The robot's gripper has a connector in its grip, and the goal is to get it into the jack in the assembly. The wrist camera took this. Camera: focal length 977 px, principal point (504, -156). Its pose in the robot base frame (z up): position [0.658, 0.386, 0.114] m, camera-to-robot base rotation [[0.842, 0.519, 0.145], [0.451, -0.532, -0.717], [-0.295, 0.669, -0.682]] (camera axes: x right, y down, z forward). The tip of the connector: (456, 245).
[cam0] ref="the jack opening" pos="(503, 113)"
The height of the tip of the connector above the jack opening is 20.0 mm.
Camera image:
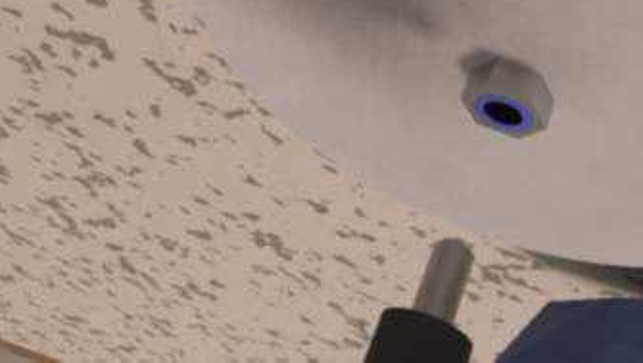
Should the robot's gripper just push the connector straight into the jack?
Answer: Yes. It's lined up and straight, so push it straight in.

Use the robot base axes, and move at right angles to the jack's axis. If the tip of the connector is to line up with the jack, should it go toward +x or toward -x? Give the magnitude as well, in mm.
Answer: 0.1 mm +x

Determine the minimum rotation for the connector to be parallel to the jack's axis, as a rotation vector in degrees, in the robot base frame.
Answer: [0, 0, 0]

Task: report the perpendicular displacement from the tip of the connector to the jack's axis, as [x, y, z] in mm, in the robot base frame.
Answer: [0.1, 0.0, 0.0]

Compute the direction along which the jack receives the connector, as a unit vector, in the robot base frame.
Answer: [0.00, 0.00, -1.00]

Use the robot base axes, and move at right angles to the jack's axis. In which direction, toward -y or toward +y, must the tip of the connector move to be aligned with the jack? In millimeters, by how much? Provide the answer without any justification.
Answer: 0.0 mm

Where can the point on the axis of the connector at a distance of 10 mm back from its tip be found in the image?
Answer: (429, 322)

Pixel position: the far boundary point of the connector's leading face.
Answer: (454, 250)

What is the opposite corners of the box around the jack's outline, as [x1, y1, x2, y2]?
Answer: [483, 100, 523, 125]

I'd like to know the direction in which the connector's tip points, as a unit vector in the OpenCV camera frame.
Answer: [0.29, -0.67, 0.68]

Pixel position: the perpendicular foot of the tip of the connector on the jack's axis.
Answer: (457, 245)

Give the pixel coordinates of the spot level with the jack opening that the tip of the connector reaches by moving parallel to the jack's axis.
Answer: (502, 112)
